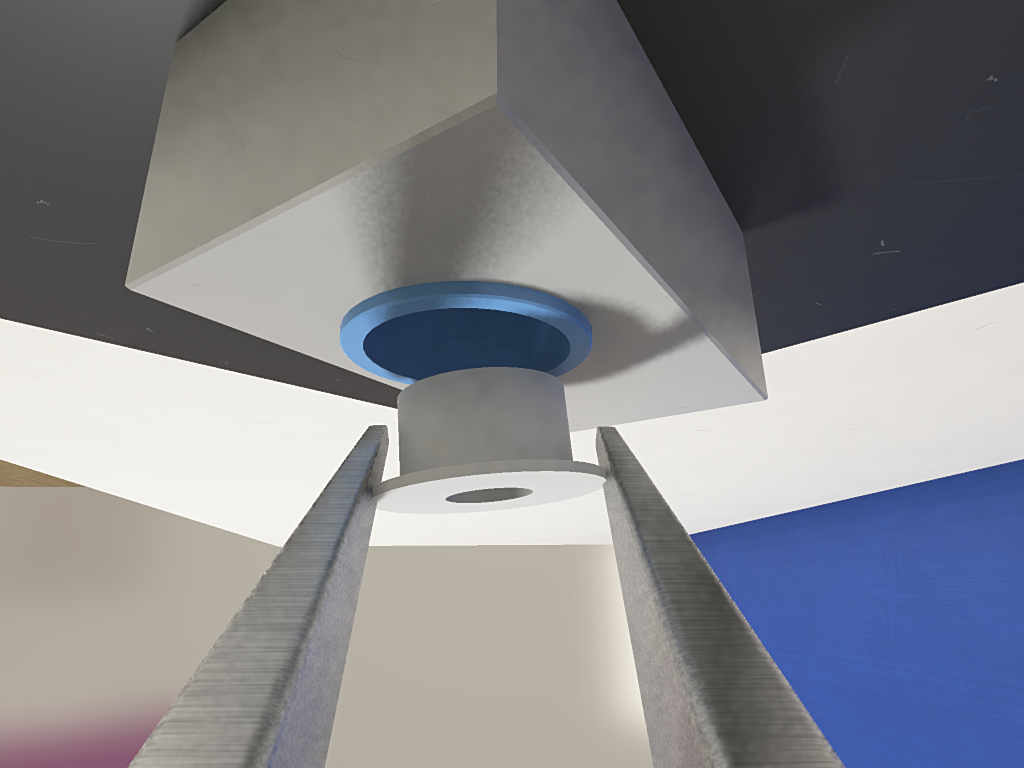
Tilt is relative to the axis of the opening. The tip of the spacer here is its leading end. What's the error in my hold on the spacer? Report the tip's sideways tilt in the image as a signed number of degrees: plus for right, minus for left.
-4°
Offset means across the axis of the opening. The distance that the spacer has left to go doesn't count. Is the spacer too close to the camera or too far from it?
Too far
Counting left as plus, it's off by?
-2.7 mm
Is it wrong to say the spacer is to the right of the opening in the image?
No
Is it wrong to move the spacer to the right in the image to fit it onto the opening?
Yes
